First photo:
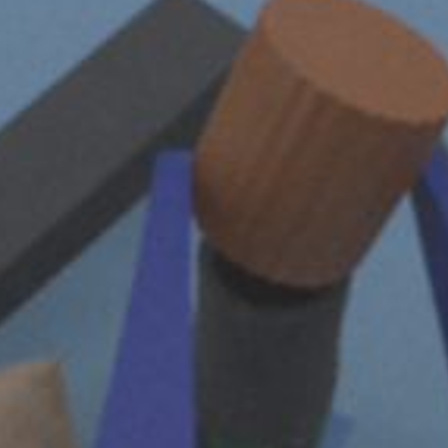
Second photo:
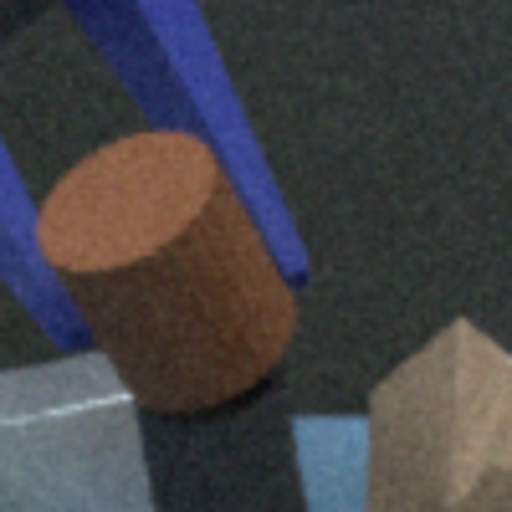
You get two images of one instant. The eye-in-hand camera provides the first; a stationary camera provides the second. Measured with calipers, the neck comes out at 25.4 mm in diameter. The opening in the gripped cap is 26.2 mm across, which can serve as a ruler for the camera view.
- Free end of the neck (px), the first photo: [276, 254]
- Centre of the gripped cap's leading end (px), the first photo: [276, 211]
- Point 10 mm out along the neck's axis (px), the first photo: [280, 216]
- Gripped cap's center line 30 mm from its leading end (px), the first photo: [359, 58]
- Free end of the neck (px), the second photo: [209, 387]
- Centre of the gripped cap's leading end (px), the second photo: [208, 342]
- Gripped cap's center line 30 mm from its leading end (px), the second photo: [129, 207]
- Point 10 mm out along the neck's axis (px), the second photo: [200, 332]
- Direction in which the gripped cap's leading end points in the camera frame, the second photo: [0.34, 0.57, 0.75]
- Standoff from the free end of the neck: 8.8 mm
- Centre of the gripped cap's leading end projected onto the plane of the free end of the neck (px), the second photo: [216, 390]
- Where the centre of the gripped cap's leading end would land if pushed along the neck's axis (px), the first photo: [272, 245]
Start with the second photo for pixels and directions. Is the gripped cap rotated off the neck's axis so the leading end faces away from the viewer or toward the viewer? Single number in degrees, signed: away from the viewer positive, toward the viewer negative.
13.4
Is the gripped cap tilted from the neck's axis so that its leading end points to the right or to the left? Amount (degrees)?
Right, 16.7°
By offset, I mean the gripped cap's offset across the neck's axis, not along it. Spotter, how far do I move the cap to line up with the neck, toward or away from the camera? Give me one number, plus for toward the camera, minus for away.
-1.6 mm
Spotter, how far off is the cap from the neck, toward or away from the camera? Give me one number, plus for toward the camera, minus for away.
+1.6 mm
